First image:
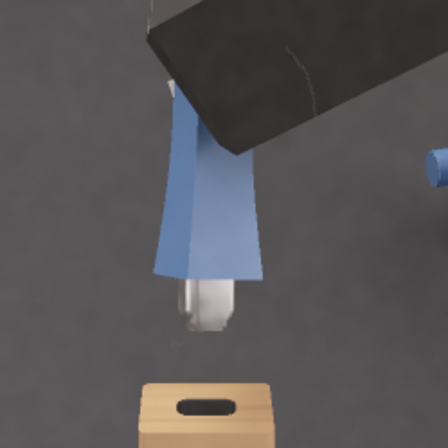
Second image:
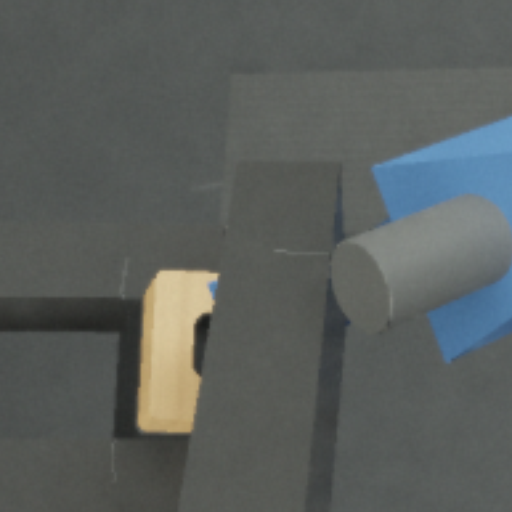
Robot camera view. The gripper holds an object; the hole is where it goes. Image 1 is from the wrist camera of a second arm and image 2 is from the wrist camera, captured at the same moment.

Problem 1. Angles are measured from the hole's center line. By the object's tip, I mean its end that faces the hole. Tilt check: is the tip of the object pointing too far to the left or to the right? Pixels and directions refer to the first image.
left
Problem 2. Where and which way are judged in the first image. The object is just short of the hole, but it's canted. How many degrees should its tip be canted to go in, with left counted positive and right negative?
-2°
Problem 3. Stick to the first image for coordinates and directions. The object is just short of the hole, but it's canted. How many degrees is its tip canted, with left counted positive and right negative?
+2°
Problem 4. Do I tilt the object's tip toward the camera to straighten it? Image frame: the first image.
No.
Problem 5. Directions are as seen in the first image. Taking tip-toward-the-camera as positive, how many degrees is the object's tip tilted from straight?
16 degrees
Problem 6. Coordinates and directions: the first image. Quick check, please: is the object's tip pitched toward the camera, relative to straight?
Yes
